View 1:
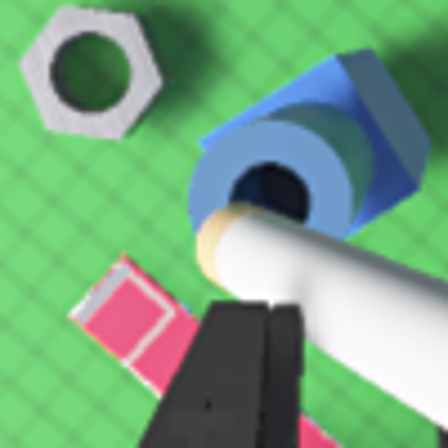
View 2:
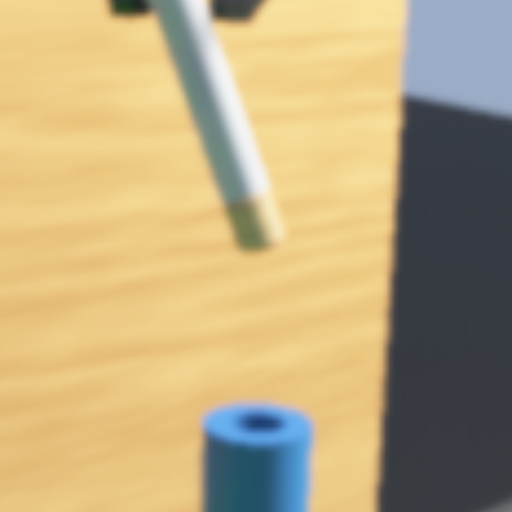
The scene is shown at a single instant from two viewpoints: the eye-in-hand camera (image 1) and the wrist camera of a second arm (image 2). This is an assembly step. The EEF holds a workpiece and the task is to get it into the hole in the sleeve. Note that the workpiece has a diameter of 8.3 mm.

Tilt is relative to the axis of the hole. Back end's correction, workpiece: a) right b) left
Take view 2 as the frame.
a
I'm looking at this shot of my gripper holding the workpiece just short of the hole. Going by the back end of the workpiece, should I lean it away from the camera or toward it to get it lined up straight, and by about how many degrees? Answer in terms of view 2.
Toward the camera, 2°
